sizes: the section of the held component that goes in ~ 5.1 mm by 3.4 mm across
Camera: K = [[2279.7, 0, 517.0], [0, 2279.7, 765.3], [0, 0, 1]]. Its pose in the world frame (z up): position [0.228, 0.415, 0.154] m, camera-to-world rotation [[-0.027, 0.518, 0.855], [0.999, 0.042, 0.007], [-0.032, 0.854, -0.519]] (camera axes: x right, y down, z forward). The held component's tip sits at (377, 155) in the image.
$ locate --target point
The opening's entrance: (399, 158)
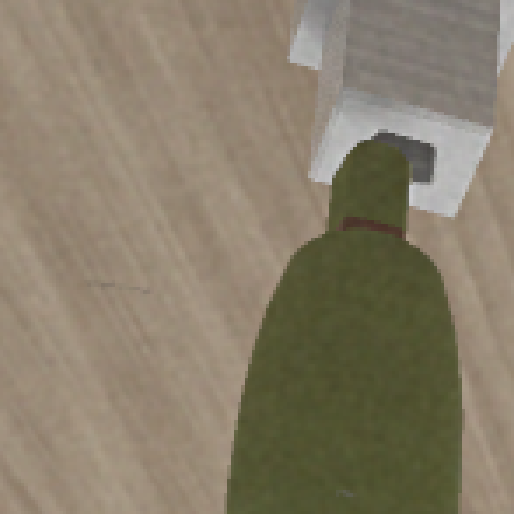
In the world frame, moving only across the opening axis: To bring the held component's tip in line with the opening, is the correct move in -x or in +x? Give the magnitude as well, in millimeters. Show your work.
Move right ≈ 1.4 mm, along [0.08, 1.00, 0.00]
Move away from the camera ≈ 3.1 mm, along [1.00, -0.08, 0.00]
x: 1.4 × 0.08 + 3.1 × 1.0 = 3.2 mm
Answer: 3.2 mm +x
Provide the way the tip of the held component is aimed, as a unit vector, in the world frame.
[0.04, 0.00, -1.00]
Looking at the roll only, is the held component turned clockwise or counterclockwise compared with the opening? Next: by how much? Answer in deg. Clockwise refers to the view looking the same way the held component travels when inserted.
3 degrees counterclockwise
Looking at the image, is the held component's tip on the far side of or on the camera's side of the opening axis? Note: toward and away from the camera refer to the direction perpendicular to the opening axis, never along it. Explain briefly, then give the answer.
Tip at (377, 155), opening at (399, 158)
Gap along the axis ≈ 3.2 mm
Pushed straight in, it lands at (380, 120)
Its miss has a component of 35.6 px towards the camera
Scale that way ≈ 11.48 px/mm
Offset = 35.6 / 11.48 = 3.1 mm
Answer: Camera's side
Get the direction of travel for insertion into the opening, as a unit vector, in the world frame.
[0.00, 0.00, -1.00]
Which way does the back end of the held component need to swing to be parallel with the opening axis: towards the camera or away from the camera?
Away
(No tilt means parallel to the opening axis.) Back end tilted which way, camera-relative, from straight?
Toward the camera.
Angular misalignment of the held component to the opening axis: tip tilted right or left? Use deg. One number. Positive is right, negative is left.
0
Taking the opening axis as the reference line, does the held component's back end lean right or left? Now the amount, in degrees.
0 degrees
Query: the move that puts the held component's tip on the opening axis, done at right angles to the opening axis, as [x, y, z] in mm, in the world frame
[3.2, 1.2, 0.0]
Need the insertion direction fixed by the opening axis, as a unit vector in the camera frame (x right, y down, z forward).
[0.03, -0.85, 0.52]
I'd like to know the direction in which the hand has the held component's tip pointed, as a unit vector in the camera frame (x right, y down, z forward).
[0.03, -0.83, 0.56]
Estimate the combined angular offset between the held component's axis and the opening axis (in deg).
3
